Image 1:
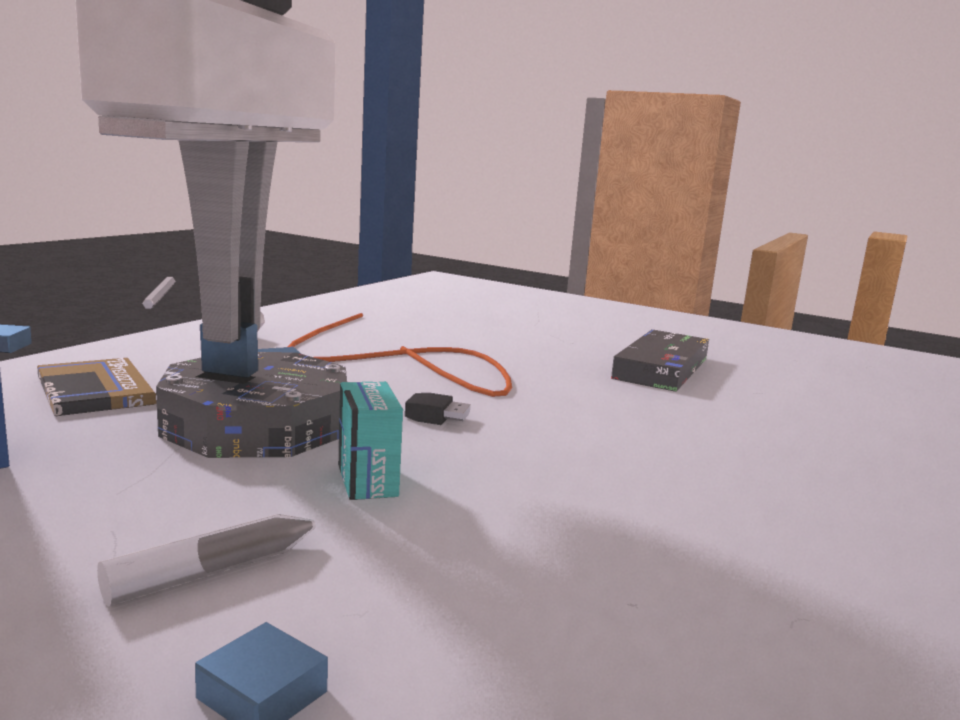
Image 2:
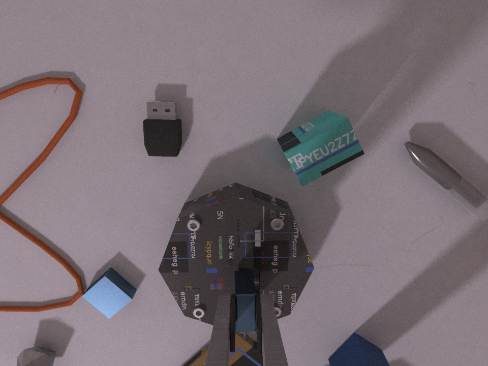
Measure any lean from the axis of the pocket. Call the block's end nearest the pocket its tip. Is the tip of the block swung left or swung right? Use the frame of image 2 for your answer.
It's swung left.

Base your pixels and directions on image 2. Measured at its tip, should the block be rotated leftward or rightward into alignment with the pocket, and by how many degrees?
Rightward, 3°

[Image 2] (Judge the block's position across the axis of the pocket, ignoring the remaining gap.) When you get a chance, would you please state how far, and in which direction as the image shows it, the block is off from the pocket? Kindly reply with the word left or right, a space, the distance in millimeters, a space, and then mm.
left 2.9 mm

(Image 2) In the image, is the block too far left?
Yes

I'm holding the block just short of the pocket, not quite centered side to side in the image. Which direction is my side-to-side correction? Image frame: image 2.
Rightward.
